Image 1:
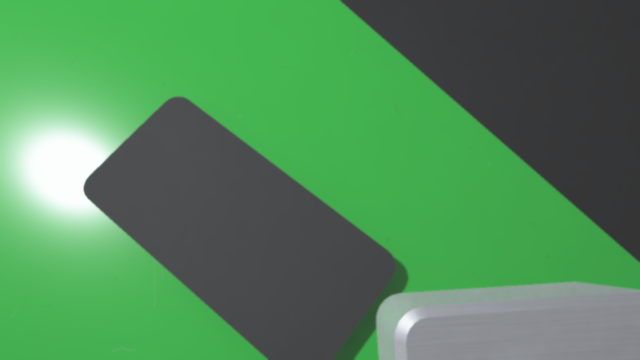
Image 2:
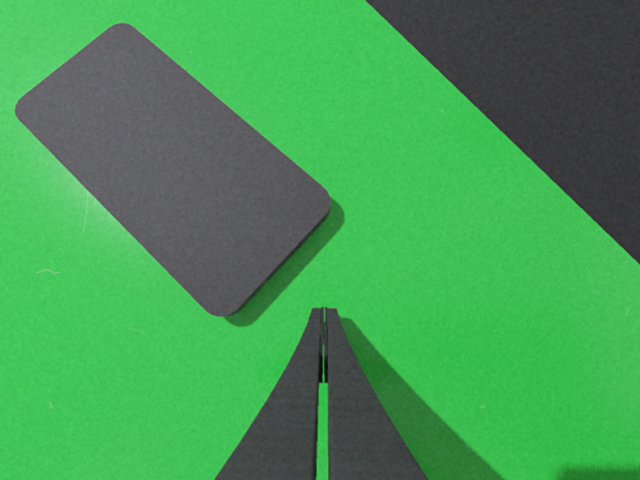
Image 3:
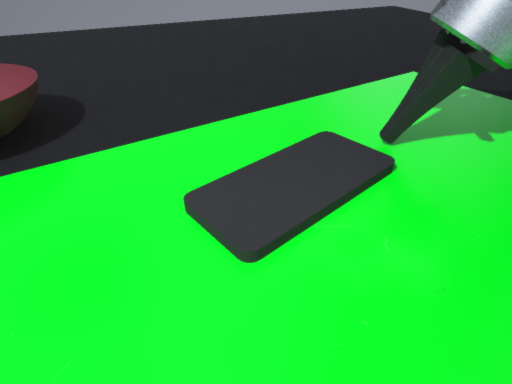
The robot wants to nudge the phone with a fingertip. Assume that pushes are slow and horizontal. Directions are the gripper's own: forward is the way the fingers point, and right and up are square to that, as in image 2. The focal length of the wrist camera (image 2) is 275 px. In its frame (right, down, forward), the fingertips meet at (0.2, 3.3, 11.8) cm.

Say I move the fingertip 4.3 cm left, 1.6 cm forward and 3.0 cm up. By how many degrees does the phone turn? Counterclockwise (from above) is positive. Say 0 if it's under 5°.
0

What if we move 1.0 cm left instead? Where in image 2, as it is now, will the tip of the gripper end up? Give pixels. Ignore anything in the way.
(299, 317)

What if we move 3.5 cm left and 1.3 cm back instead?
(231, 335)
